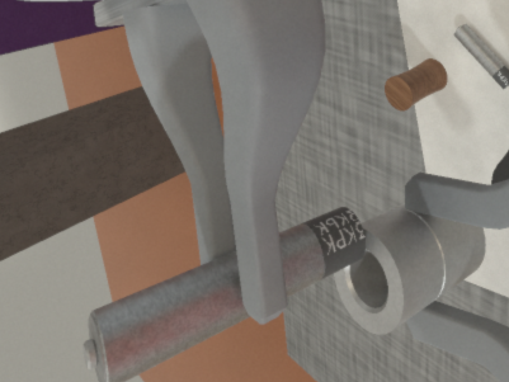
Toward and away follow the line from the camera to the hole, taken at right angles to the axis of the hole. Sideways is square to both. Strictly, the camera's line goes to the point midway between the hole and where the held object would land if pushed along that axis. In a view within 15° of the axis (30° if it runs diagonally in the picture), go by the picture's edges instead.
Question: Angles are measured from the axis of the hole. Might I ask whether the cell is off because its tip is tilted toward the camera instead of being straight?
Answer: Yes
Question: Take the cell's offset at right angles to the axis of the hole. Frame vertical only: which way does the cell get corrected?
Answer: Toward the bottom
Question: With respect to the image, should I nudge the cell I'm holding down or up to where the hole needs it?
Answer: down
